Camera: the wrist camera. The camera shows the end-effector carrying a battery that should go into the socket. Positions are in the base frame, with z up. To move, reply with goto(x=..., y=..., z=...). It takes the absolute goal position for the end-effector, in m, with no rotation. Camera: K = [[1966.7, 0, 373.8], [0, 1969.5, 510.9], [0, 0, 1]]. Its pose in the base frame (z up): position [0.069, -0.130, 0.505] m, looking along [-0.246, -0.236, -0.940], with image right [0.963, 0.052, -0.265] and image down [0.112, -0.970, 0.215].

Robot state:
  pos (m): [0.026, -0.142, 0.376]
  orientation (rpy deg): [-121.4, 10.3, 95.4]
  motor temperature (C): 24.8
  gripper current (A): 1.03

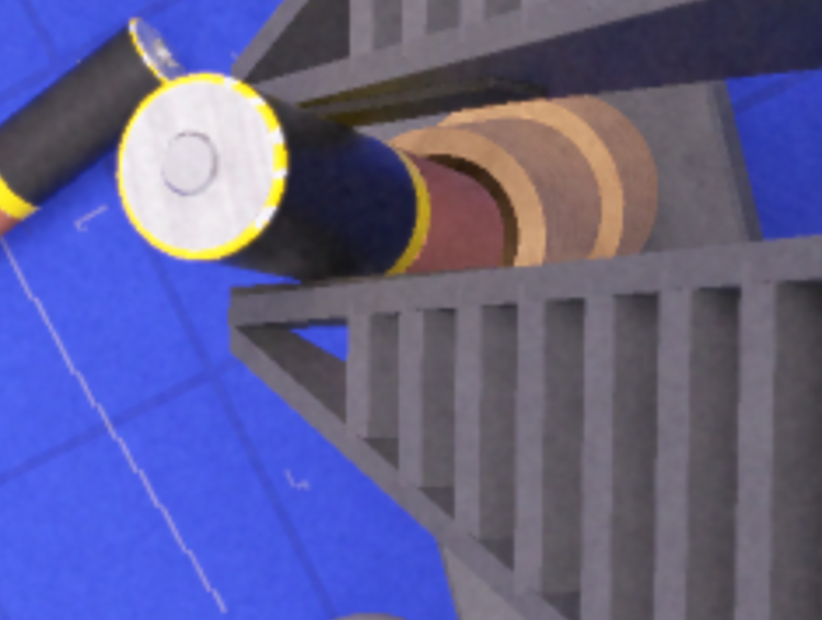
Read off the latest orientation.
[-121.4, 10.3, 95.4]

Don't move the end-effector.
goto(x=0.026, y=-0.142, z=0.376)

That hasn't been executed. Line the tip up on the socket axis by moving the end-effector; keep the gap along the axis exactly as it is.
goto(x=0.025, y=-0.142, z=0.376)
